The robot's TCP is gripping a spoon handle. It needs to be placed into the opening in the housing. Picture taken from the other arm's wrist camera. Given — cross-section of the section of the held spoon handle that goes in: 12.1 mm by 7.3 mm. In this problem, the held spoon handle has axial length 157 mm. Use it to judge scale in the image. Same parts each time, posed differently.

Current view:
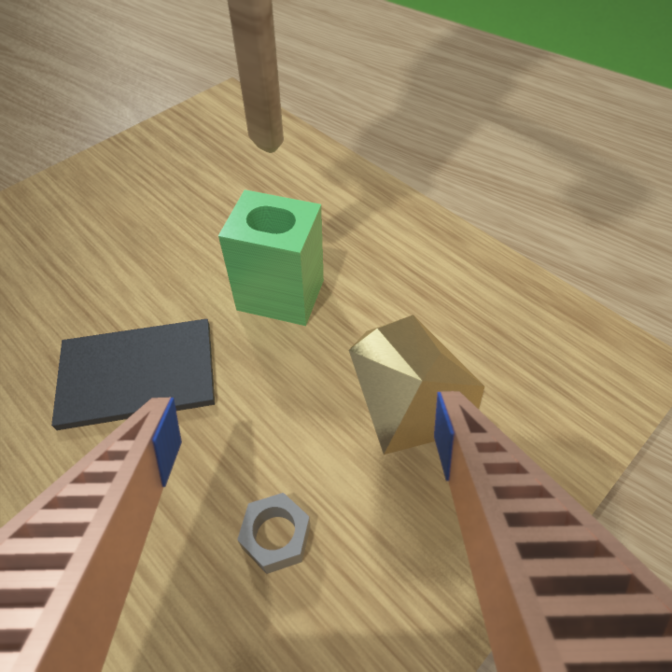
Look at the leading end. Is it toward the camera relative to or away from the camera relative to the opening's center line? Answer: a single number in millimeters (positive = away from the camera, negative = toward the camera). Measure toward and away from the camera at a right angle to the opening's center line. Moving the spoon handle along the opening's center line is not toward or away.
5.9
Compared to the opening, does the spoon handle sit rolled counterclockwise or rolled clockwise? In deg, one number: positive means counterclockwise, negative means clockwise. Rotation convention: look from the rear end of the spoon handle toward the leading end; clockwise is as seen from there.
-16
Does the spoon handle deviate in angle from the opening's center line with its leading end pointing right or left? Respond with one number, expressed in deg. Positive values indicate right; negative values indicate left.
0
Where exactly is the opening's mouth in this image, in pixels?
(270, 219)

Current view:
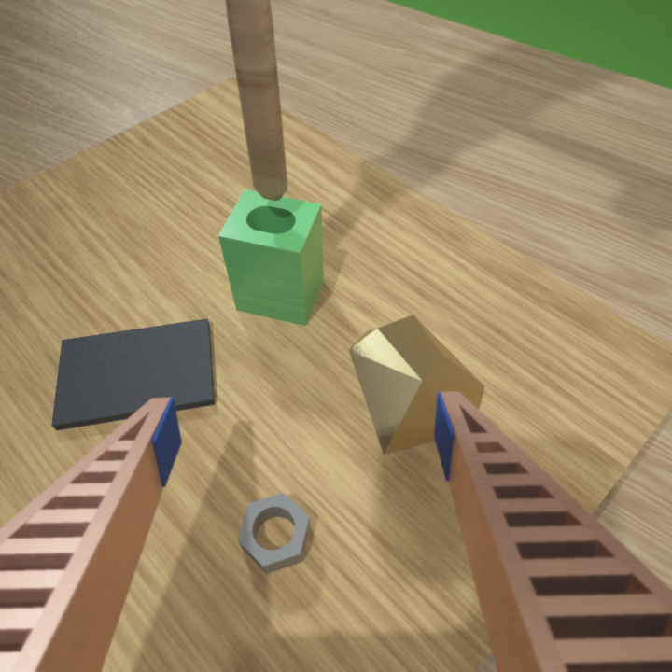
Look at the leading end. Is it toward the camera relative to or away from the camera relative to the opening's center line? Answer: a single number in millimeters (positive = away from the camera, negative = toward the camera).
2.5
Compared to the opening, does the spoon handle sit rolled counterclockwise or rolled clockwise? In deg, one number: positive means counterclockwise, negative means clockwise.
0
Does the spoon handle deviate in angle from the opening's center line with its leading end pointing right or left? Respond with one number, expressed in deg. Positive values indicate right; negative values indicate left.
0
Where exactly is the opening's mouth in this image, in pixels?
(270, 219)

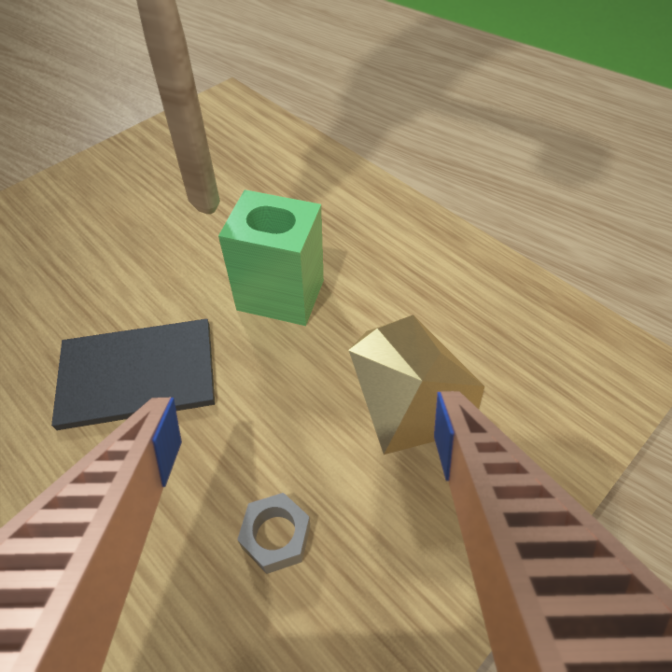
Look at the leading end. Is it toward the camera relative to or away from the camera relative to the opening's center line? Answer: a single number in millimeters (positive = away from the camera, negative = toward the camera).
8.6
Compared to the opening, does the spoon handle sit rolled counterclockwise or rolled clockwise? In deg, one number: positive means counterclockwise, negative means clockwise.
-11
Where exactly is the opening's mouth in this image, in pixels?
(270, 219)

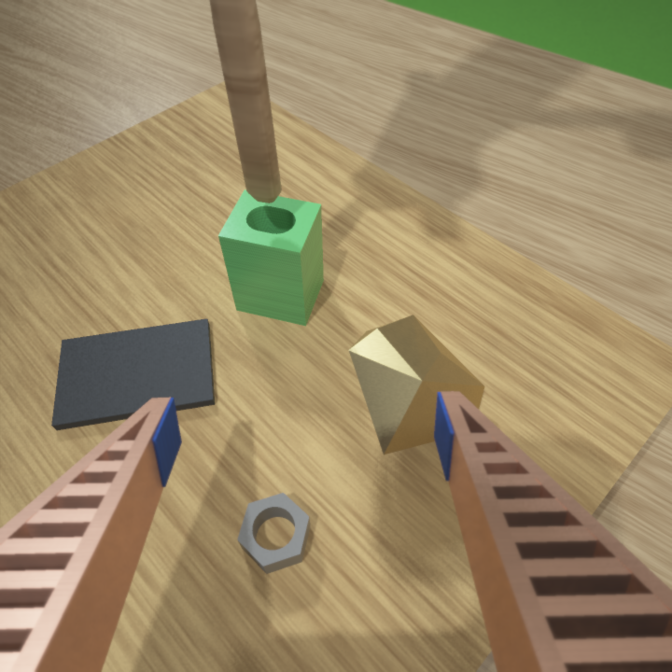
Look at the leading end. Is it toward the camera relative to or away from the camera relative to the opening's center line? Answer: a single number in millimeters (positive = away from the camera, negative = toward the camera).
-0.3
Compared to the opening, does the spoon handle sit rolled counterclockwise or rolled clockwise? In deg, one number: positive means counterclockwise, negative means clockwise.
2
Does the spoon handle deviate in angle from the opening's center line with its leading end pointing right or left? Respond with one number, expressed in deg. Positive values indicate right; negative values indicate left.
1
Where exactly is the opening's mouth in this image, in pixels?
(270, 219)

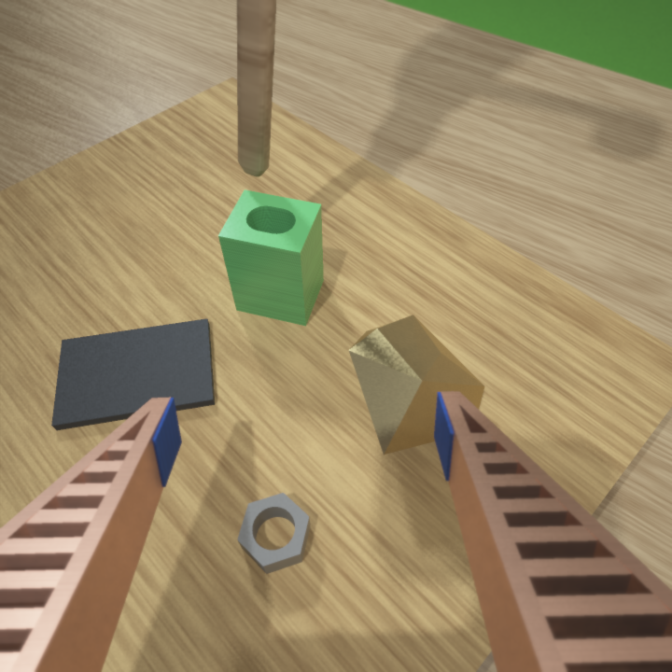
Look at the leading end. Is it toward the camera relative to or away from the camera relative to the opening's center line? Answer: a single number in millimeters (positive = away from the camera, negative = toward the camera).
23.3
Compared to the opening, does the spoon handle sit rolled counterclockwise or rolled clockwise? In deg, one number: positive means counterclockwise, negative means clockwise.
-7
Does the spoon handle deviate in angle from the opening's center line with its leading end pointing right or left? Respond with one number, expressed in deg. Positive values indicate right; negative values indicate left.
-8
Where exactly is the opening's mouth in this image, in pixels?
(270, 219)

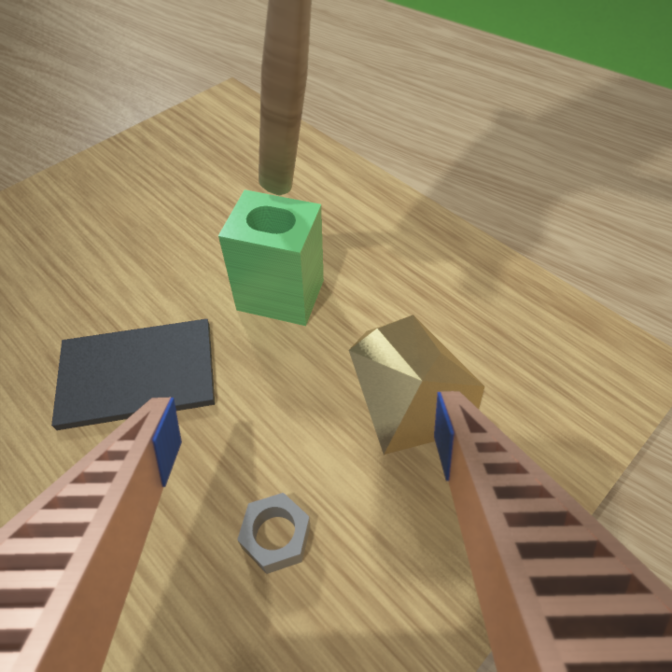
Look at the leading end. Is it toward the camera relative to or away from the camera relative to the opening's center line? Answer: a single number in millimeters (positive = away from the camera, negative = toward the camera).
9.8
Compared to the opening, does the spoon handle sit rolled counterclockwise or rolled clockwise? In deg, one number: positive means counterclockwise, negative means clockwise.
0
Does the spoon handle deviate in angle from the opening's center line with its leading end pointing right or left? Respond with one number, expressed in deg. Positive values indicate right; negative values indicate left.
-6
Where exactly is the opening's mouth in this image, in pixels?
(270, 219)

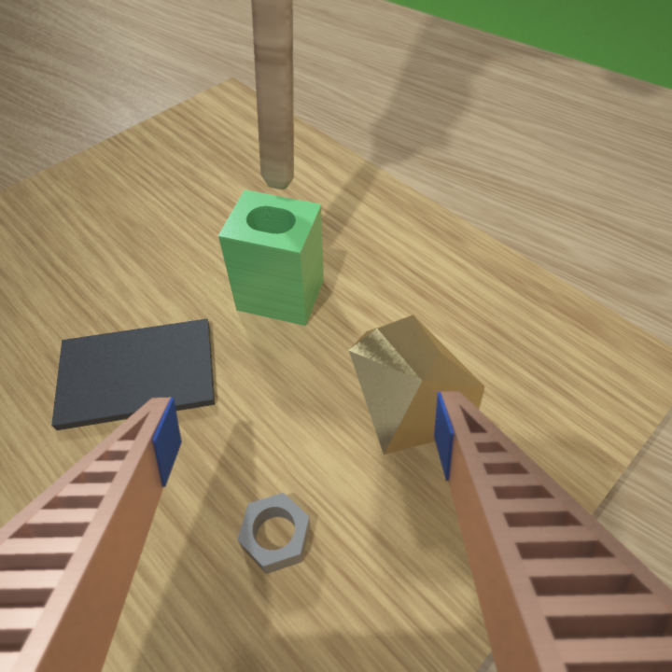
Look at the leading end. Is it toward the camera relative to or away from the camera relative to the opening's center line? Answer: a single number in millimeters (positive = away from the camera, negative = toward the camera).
8.3
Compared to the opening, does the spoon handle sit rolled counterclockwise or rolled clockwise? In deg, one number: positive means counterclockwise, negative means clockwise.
-4
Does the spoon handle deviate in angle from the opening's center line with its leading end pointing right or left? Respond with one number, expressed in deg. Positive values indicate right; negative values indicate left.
-4
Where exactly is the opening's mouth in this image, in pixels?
(270, 219)

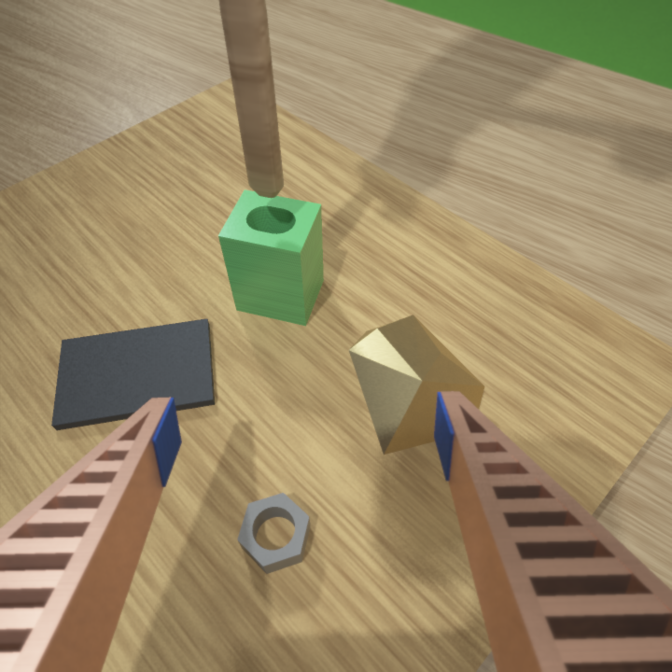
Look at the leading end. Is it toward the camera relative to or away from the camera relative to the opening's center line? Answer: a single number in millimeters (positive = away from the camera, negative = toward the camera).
0.0
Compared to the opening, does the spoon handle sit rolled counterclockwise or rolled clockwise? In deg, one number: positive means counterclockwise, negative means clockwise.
0
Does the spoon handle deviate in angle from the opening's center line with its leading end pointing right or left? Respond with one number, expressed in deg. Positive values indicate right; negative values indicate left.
0
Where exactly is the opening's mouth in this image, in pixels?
(270, 219)
